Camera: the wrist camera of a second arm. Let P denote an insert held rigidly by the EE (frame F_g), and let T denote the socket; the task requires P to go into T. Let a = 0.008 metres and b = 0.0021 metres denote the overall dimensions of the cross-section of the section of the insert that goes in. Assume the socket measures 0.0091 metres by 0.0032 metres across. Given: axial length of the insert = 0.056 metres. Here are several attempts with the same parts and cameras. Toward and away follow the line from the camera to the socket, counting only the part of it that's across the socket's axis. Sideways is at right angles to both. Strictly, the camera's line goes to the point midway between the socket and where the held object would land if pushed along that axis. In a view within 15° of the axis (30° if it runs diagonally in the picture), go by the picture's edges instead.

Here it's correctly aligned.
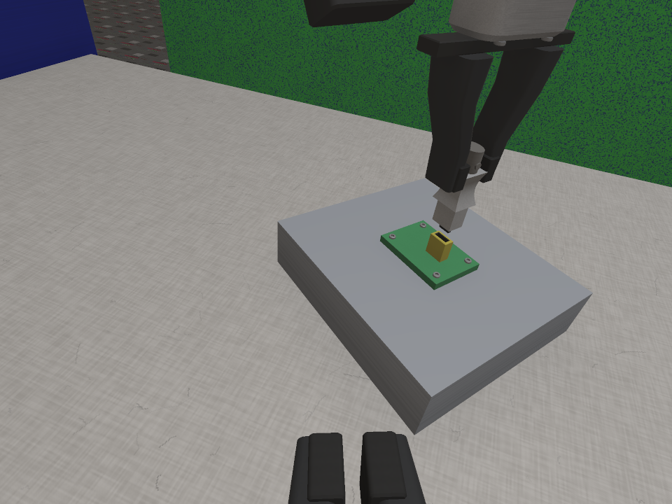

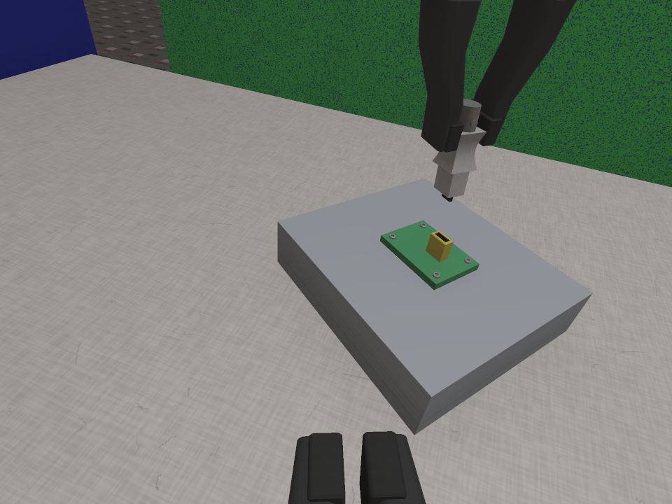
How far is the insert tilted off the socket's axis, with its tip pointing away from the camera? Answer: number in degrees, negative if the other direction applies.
-3
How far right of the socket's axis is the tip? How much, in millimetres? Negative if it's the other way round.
-4.4
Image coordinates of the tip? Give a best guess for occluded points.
[446, 198]
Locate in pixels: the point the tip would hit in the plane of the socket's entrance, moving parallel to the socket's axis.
[435, 233]
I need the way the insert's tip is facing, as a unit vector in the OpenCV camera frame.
[-0.04, 0.81, 0.59]
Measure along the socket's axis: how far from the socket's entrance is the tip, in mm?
26.4 mm

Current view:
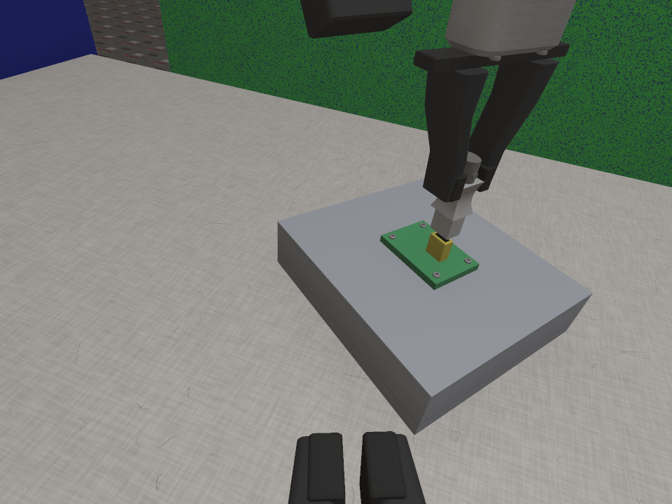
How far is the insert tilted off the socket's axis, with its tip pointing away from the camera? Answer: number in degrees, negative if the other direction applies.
0
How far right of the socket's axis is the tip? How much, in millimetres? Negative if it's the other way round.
0.2
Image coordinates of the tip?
[442, 237]
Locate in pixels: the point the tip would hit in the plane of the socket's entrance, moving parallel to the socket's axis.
[442, 237]
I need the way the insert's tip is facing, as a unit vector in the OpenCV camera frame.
[-0.09, 0.76, 0.64]
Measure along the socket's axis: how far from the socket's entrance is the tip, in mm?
0.2 mm

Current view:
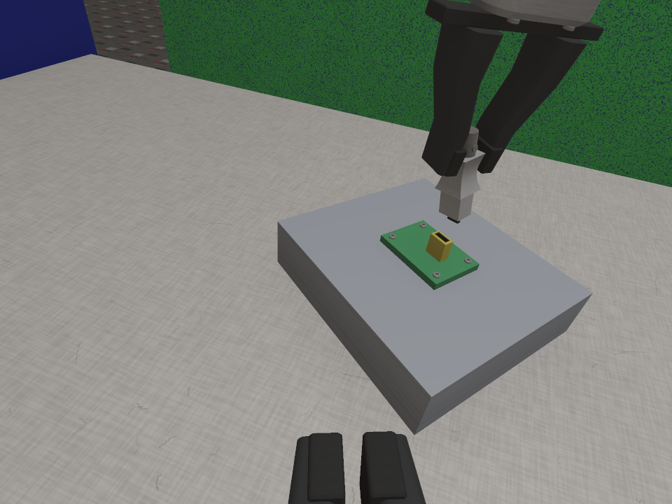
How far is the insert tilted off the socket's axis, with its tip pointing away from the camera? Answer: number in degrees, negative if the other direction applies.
0
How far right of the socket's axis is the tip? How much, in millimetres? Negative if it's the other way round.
3.4
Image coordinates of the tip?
[453, 220]
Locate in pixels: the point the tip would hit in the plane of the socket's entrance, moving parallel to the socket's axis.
[446, 241]
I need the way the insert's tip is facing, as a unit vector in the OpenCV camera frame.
[0.06, 0.80, 0.59]
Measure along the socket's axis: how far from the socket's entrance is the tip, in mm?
15.9 mm

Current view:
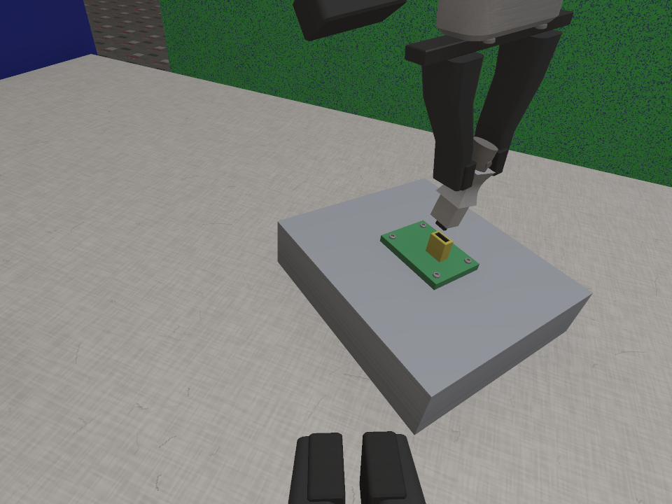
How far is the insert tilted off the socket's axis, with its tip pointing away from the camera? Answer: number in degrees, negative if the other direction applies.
-6
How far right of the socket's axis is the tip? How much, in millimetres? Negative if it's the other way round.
-2.8
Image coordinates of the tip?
[440, 226]
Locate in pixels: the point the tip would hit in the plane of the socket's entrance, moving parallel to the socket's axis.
[436, 238]
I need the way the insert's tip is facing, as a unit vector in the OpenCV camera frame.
[-0.28, 0.76, 0.59]
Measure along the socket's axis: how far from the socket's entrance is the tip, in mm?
9.3 mm

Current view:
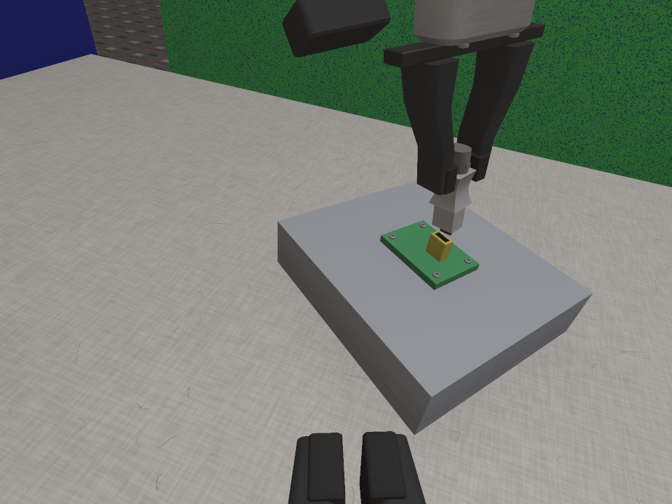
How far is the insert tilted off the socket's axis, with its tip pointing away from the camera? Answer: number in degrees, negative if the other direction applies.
0
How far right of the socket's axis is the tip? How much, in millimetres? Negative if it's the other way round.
1.4
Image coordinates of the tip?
[445, 232]
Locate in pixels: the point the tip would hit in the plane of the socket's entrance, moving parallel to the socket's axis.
[444, 236]
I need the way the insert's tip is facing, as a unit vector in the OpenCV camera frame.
[0.04, 0.80, 0.60]
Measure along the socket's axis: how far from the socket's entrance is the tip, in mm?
3.6 mm

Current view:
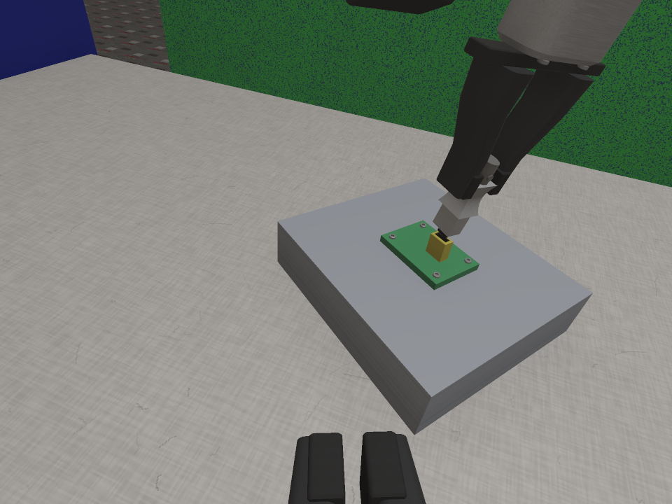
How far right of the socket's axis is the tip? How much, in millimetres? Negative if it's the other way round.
-0.5
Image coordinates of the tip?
[442, 234]
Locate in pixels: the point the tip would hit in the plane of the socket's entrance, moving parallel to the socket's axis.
[441, 236]
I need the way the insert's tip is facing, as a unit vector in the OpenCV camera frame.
[-0.27, 0.71, 0.65]
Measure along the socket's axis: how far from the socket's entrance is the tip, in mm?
2.3 mm

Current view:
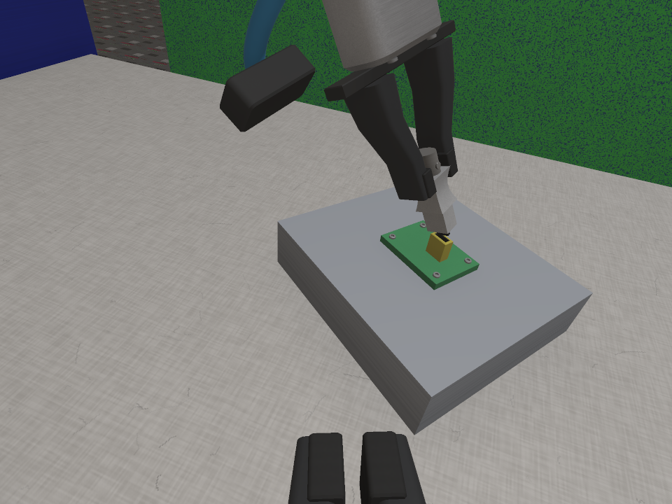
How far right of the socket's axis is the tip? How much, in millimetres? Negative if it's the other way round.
0.4
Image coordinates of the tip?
[443, 234]
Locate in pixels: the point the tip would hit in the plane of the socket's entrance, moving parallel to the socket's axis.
[442, 237]
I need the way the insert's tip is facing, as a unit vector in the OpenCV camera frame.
[0.34, 0.80, 0.50]
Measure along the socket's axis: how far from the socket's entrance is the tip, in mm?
2.6 mm
